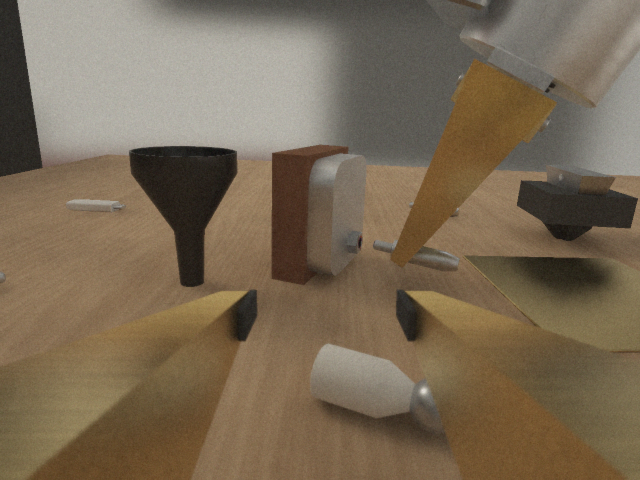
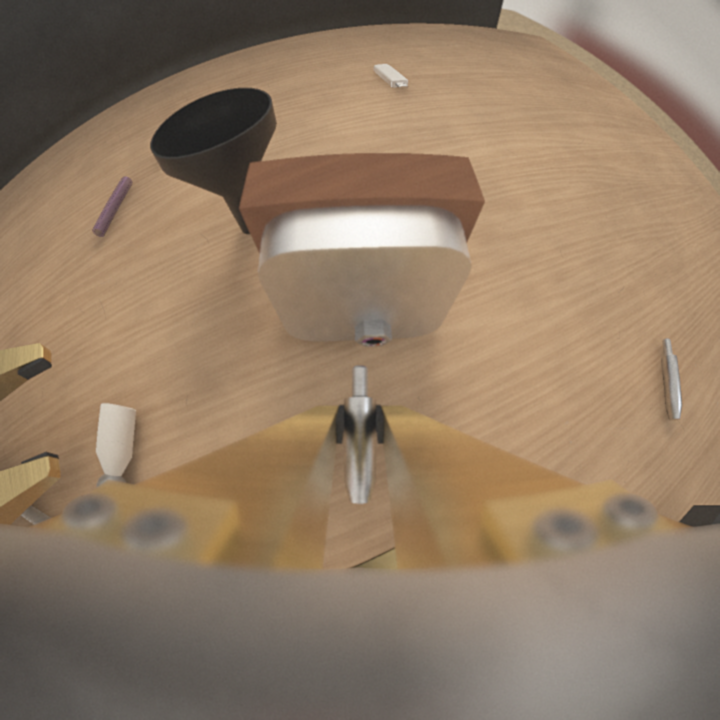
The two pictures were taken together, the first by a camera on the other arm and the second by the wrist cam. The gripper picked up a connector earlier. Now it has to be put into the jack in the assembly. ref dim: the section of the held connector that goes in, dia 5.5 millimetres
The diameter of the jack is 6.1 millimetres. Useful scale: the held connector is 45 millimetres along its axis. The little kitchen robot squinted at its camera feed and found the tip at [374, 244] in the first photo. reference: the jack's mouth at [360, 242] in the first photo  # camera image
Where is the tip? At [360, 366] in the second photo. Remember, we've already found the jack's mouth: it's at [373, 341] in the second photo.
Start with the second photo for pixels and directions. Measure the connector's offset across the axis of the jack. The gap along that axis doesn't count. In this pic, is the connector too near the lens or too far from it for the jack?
Too near

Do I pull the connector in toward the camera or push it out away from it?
Push it out away from the camera, 2.5 mm.

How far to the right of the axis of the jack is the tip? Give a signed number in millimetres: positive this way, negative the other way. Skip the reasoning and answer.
-5.3
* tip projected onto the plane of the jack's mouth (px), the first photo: [357, 241]

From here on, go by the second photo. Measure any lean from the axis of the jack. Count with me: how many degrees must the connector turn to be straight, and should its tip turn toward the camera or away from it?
5 degrees, away from the camera.

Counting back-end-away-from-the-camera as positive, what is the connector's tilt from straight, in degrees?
5 degrees
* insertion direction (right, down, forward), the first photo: [-0.93, -0.14, 0.34]

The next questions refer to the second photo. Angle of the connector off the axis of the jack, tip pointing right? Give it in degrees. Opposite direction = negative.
+3

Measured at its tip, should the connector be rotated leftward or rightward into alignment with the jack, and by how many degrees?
Leftward, 3°
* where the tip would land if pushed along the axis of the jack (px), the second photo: [358, 340]
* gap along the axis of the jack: 9.6 mm
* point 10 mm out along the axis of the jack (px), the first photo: [377, 245]
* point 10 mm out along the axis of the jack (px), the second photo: [375, 368]
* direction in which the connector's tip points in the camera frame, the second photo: [0.00, -0.98, 0.22]
